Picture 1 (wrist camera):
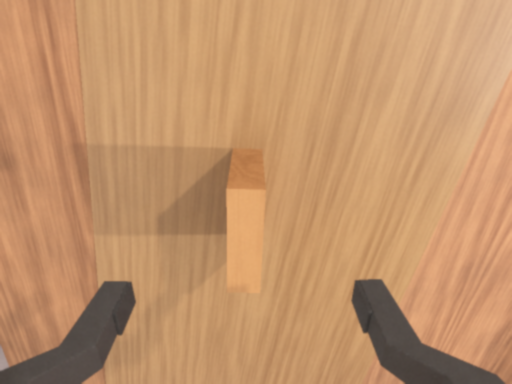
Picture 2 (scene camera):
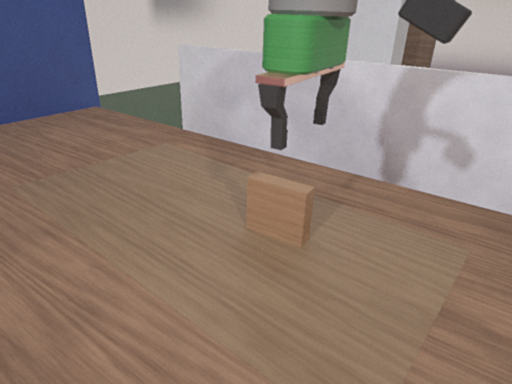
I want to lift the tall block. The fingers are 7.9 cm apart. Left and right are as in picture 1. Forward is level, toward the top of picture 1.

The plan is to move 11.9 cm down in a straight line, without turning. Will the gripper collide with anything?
Yes
